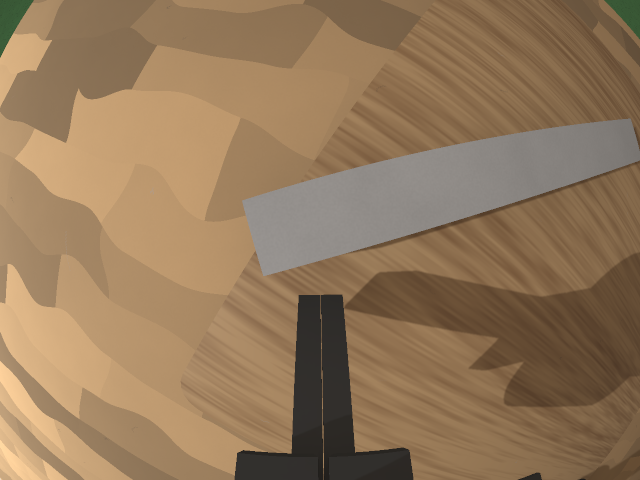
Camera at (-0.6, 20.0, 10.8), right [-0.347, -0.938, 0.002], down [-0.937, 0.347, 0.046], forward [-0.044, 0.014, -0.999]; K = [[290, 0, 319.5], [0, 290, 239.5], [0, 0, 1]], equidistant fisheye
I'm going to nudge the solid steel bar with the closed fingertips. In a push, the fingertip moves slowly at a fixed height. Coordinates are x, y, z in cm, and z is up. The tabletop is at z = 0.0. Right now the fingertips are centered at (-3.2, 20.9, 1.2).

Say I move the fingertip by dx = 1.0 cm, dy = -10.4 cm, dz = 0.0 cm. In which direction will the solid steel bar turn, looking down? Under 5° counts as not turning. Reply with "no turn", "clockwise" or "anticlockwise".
no turn

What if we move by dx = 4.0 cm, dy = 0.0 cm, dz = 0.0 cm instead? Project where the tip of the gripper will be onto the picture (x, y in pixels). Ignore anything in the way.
(278, 193)
